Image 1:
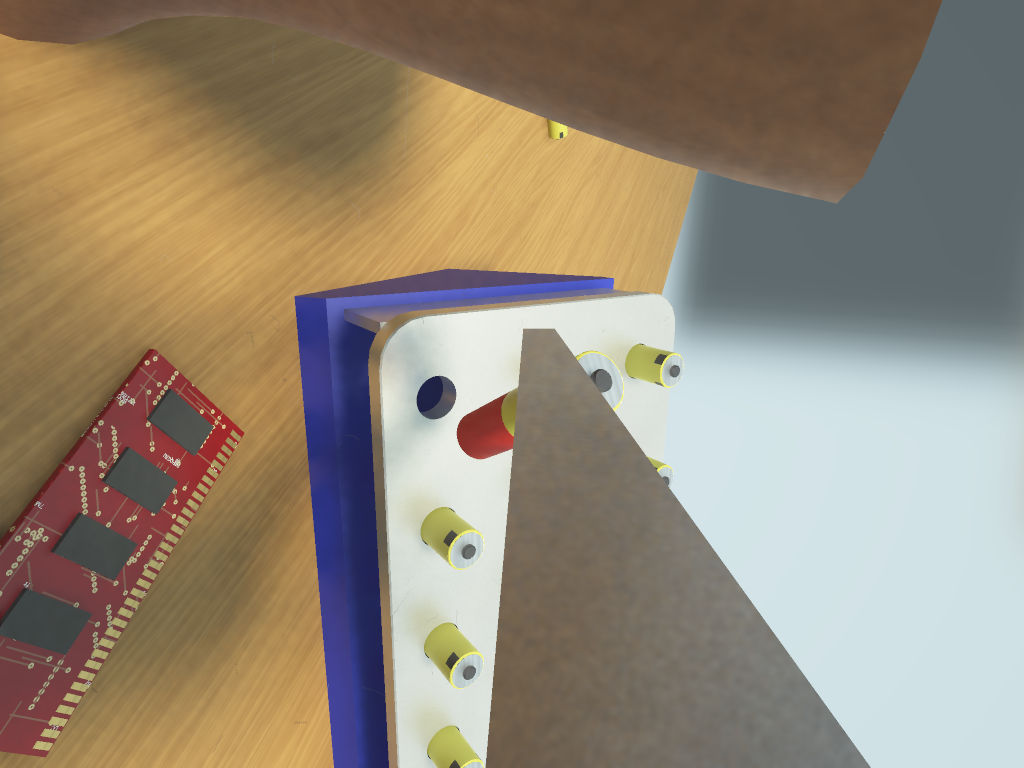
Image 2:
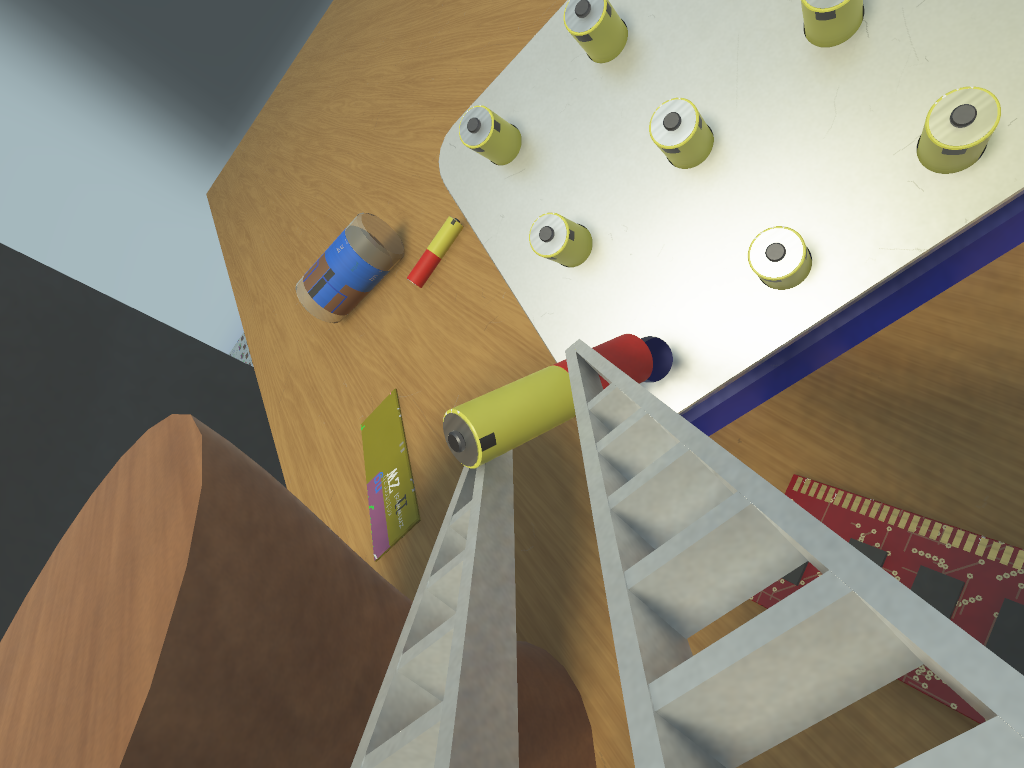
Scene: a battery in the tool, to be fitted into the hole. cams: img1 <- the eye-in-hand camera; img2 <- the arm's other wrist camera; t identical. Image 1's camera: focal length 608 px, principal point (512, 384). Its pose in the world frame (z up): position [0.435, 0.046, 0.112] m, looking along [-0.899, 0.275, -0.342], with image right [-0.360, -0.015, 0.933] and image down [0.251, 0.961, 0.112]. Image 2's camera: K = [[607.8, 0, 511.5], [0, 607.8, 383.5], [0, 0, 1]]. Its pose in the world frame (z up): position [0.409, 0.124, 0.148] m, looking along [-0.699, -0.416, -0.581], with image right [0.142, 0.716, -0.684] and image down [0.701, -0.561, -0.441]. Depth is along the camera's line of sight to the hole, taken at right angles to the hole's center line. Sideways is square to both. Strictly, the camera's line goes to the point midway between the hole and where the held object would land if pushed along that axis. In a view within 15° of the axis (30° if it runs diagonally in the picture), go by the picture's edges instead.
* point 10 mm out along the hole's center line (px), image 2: (636, 358)
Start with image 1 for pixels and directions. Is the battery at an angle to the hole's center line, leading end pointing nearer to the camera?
no
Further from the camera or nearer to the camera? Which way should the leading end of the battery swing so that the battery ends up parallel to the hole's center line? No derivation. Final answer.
nearer
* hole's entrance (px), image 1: (436, 397)
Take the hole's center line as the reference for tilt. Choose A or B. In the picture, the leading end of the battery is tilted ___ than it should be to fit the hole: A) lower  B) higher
A
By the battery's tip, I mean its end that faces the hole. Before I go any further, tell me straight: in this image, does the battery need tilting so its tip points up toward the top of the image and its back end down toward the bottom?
Yes
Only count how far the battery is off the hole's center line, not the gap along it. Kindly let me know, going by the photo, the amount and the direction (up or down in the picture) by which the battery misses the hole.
Down, 3.2 mm
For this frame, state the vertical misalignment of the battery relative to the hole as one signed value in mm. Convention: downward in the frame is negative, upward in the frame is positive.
-3.2 mm
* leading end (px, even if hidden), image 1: (478, 435)
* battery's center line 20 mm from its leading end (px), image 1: (523, 415)
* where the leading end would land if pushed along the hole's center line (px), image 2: (662, 359)
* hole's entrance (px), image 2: (649, 359)
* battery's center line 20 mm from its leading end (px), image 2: (564, 390)
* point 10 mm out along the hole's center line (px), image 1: (457, 408)
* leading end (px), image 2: (633, 357)
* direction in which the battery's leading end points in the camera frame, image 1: [-0.47, 0.26, 0.84]
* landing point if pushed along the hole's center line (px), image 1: (430, 409)
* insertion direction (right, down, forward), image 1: [-0.58, -0.23, 0.78]
